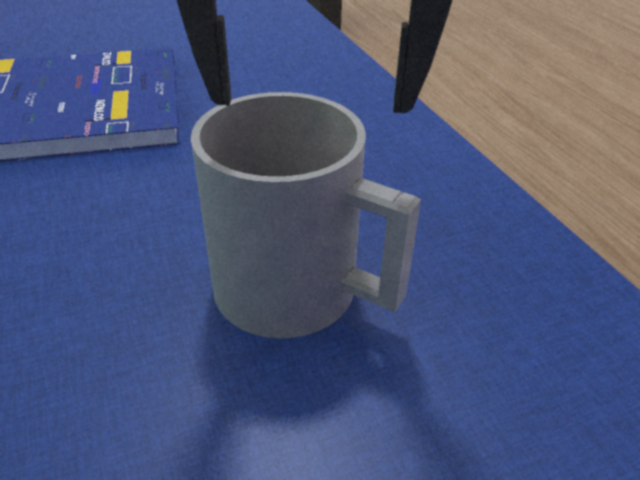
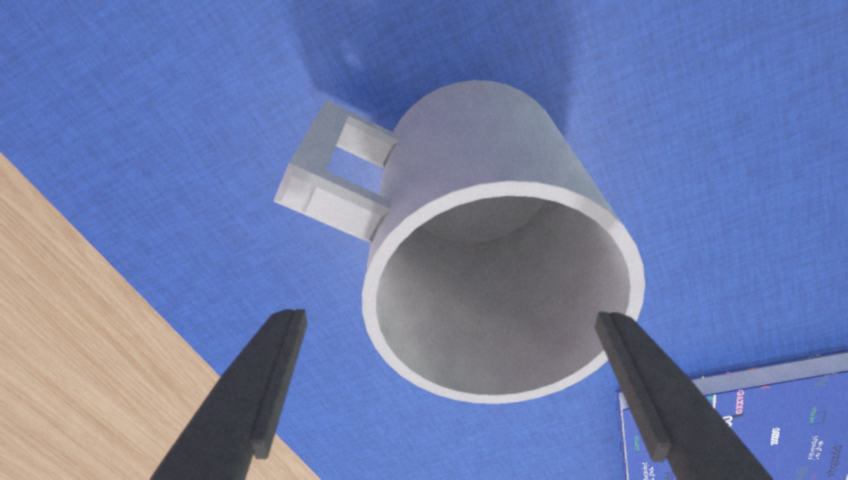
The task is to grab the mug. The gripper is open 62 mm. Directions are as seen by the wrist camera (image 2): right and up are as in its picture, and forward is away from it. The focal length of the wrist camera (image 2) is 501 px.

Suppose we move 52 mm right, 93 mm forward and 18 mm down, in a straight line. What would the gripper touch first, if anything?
The mug

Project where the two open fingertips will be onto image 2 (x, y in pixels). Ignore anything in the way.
(491, 325) and (646, 326)

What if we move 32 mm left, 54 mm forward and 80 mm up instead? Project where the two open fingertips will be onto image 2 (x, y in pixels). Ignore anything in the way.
(246, 43) and (438, 45)

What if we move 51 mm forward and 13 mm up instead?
(344, 250) and (540, 252)
